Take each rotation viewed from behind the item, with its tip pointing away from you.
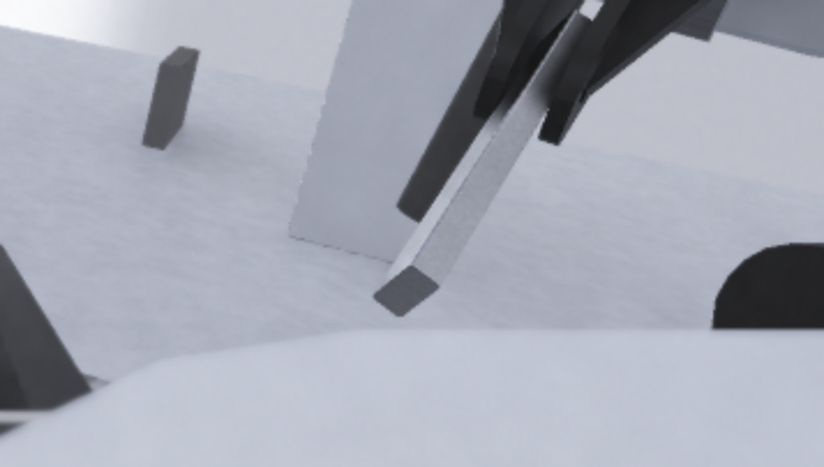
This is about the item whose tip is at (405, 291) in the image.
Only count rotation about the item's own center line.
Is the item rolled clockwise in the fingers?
No
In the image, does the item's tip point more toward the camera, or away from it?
Toward
